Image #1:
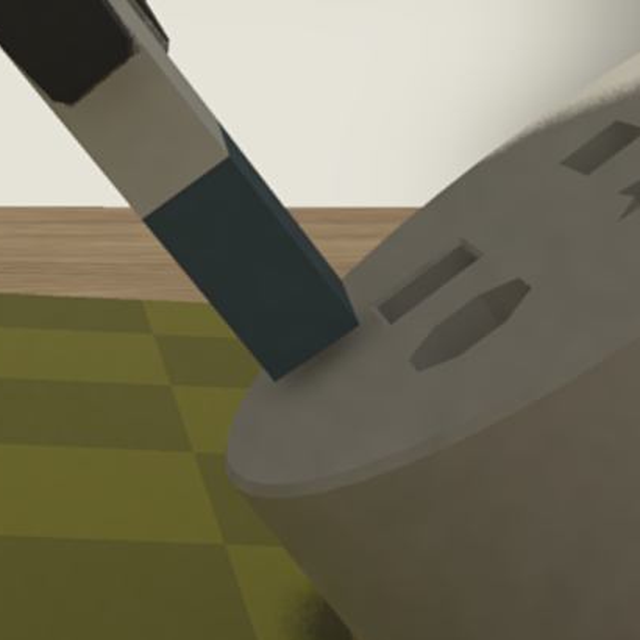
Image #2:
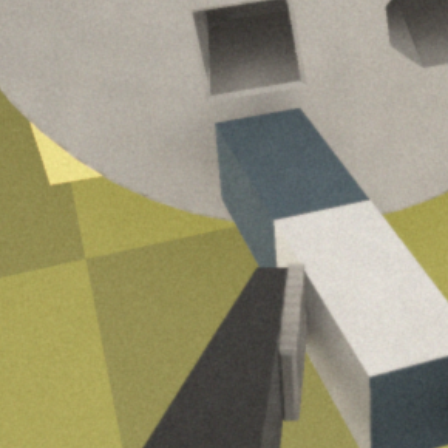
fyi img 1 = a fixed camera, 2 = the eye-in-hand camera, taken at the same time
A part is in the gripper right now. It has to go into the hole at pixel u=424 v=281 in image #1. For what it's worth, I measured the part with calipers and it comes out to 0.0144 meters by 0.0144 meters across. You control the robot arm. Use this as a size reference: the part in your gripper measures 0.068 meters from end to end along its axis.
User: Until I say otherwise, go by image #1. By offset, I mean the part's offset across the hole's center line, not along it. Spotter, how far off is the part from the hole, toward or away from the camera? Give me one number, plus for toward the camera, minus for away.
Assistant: -1 mm
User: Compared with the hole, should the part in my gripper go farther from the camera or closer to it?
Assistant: It should go closer to the camera.
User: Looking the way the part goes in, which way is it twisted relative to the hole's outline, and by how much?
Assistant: Clockwise, 7°
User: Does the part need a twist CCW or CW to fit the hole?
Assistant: It needs a 7° twist CCW.
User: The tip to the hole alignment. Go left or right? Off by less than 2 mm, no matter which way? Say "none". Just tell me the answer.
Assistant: right
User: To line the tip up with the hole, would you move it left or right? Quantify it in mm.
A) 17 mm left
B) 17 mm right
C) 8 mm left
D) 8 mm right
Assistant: B
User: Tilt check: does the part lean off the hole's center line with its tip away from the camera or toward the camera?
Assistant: away
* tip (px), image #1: [309, 331]
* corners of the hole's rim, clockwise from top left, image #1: [373, 304], [457, 240], [479, 256], [389, 324]
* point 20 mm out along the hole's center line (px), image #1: [340, 169]
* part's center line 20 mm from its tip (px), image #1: [229, 230]
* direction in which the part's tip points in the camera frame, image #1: [0.61, 0.66, 0.43]
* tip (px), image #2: [260, 153]
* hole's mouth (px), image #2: [248, 49]
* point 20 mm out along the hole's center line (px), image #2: [254, 108]
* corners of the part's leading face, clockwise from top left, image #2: [214, 122], [299, 107], [303, 182], [221, 199]
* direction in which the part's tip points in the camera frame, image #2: [-0.40, -0.48, 0.78]
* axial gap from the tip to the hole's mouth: 4 mm
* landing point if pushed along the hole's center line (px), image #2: [259, 141]
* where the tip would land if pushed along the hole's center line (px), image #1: [326, 352]
